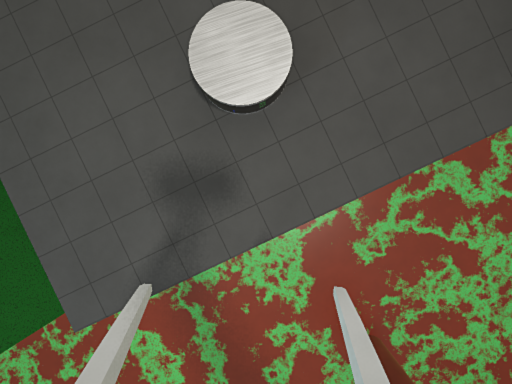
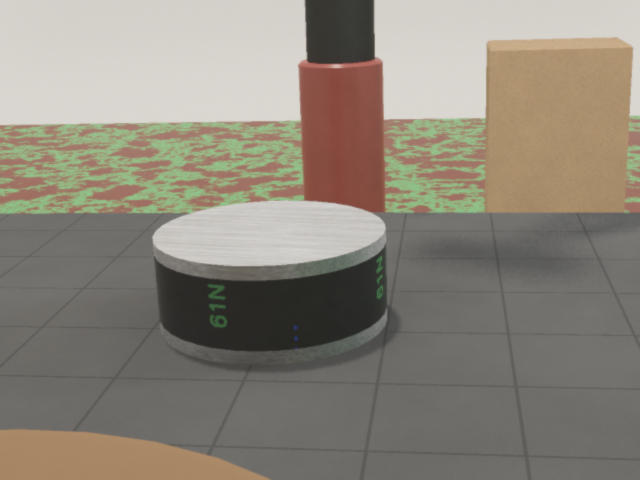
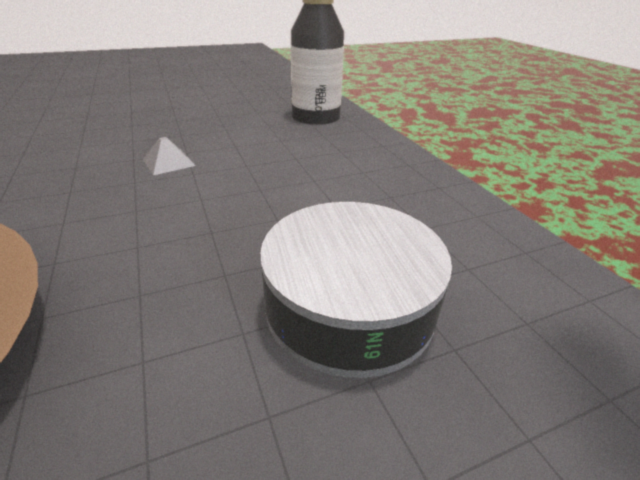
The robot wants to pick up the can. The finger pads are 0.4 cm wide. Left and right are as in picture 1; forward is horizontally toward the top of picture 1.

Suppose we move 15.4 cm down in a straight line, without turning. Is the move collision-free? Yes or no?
Yes
